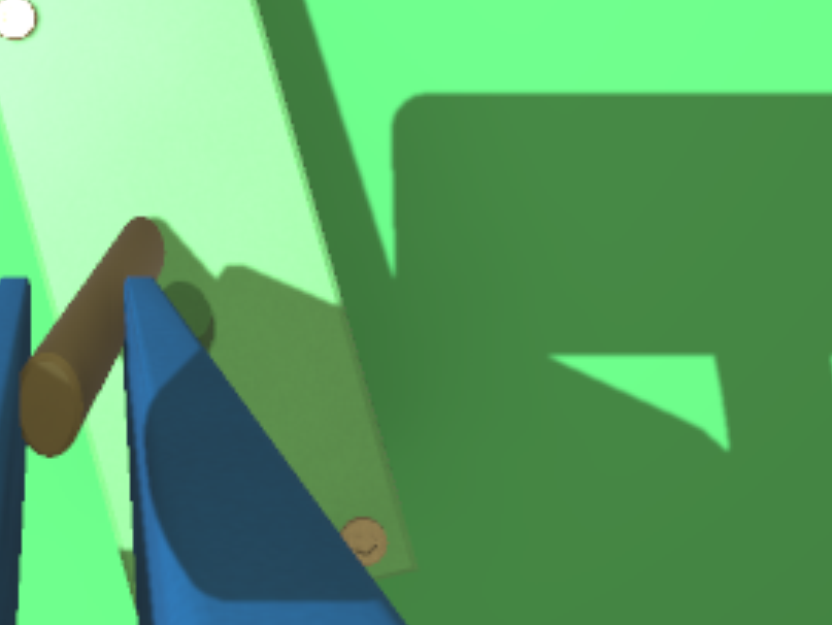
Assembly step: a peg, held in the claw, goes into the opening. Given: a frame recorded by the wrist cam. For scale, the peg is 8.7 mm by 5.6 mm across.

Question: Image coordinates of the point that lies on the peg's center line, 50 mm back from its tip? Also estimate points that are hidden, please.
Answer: (63, 379)

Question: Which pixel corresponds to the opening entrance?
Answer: (185, 321)

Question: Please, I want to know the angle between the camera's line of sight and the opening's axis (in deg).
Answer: 9 degrees

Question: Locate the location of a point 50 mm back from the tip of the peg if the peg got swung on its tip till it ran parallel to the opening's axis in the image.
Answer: (126, 318)

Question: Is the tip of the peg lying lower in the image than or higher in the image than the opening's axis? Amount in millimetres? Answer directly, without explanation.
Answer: higher, 9 mm

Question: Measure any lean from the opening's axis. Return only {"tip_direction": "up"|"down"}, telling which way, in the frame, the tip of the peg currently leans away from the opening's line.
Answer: {"tip_direction": "up"}

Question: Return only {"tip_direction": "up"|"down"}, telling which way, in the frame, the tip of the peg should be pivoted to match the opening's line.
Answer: {"tip_direction": "down"}

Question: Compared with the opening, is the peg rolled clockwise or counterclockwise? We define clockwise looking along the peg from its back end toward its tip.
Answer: clockwise

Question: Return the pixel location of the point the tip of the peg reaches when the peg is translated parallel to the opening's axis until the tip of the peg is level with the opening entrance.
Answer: (142, 247)

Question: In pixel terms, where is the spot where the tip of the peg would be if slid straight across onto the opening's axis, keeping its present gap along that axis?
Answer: (185, 326)

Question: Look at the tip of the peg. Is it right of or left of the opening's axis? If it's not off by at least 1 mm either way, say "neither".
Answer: left

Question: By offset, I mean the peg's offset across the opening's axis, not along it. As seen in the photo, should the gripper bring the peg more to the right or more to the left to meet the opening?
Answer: It should bring it more to the right.

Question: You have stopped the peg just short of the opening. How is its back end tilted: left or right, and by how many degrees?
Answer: Left, 6°

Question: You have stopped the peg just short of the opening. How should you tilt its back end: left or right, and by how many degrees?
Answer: Right, 6°
